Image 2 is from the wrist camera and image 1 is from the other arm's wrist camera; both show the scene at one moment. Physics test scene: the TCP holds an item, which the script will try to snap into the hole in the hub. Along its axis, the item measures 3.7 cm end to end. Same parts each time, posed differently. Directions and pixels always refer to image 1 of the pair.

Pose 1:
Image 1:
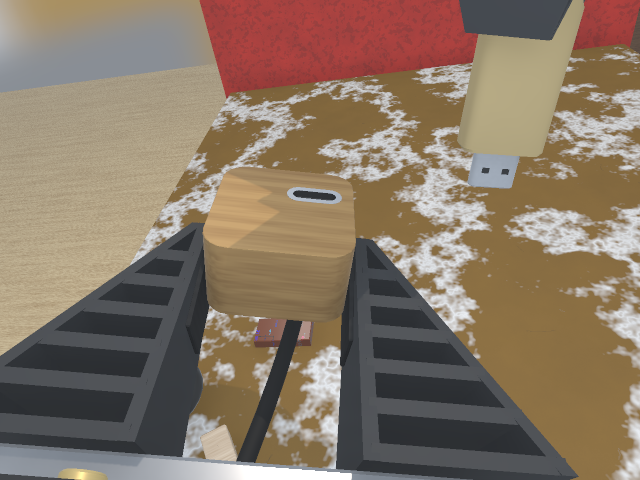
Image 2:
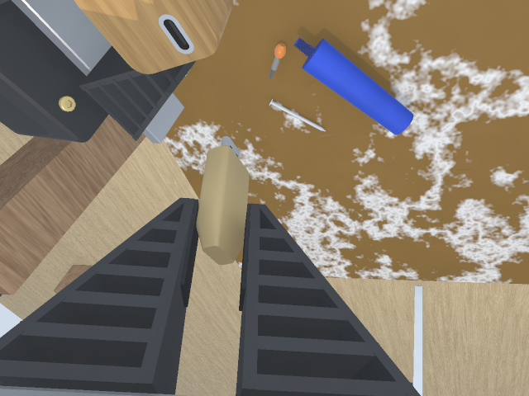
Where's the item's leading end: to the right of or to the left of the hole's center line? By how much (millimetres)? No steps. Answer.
Right, 32.1 mm

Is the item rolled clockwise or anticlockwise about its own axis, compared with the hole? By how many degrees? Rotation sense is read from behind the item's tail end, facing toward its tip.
0°

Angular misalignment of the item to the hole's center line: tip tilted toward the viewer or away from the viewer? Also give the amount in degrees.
Toward, 9°

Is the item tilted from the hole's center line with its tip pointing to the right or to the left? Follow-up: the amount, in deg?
Right, 4°
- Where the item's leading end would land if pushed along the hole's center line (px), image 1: (478, 215)

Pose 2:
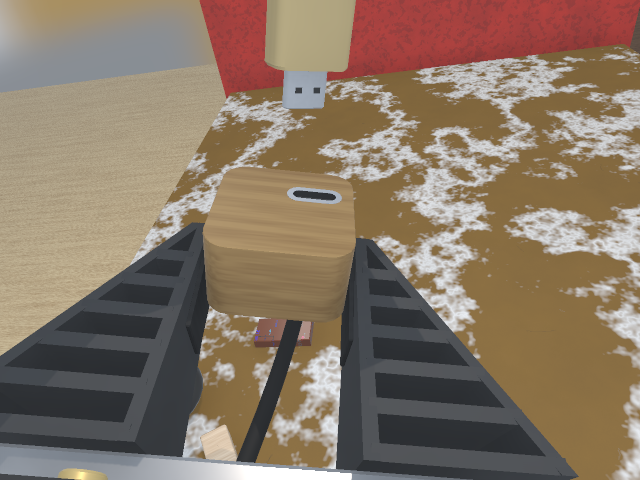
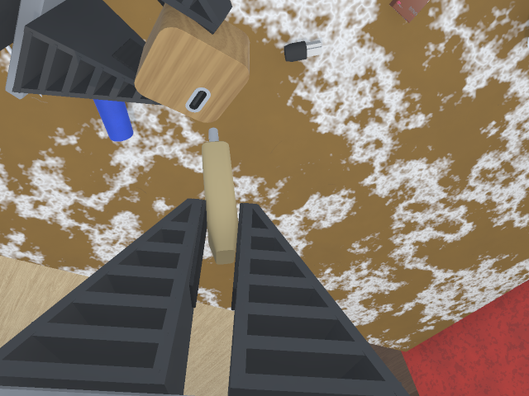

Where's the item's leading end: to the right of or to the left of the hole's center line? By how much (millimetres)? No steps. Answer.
Left, 3.7 mm

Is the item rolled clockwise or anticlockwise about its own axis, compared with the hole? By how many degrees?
Anticlockwise, 29°

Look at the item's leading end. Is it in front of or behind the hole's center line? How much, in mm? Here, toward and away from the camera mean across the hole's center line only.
Behind, 4.4 mm

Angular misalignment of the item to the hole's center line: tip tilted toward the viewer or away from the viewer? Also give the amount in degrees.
Toward, 9°

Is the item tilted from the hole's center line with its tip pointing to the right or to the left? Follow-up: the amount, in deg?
0°
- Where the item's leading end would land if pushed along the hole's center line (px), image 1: (297, 182)

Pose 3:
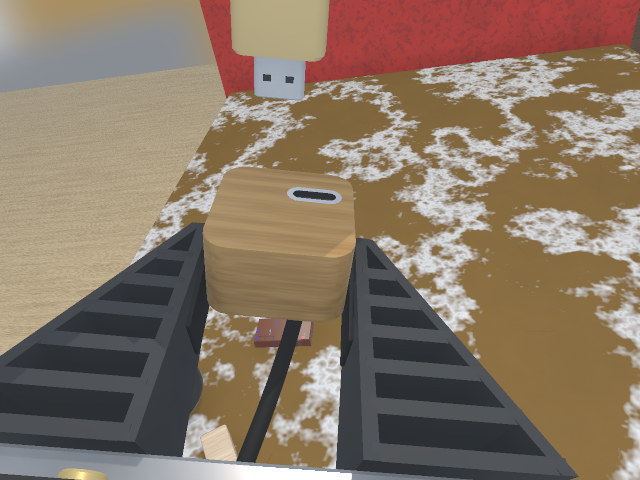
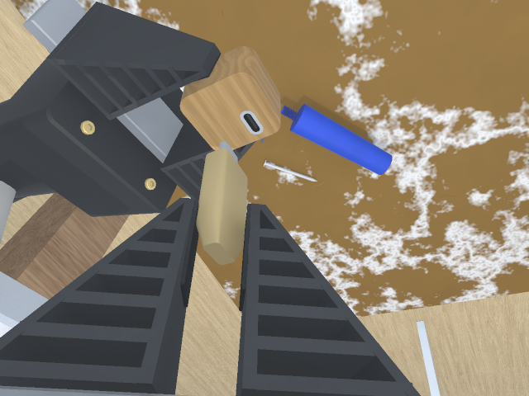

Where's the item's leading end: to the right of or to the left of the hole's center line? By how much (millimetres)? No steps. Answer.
Left, 7.8 mm

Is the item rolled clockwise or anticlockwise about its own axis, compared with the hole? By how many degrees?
Clockwise, 3°

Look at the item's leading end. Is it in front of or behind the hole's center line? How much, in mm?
In front, 2.4 mm

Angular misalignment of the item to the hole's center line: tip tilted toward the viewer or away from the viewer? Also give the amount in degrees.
Toward, 2°

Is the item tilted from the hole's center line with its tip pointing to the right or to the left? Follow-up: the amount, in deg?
Right, 2°
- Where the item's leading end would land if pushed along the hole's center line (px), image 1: (274, 198)
